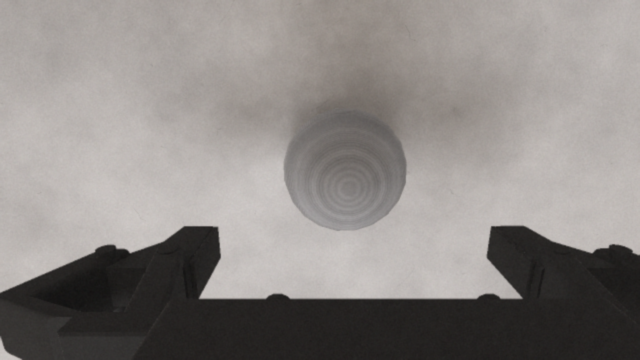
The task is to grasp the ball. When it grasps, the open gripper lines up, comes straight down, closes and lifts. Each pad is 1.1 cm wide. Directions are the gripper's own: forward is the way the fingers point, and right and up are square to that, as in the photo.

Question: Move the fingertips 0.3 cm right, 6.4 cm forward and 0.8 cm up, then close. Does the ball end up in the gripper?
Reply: Yes.

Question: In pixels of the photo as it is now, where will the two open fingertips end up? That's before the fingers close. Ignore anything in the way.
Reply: (262, 163) and (436, 163)

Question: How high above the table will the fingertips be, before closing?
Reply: 3.1 cm

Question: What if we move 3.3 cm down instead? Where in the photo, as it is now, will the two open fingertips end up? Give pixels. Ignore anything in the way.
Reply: (228, 331) and (474, 331)

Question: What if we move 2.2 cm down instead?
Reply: (225, 304) and (478, 304)
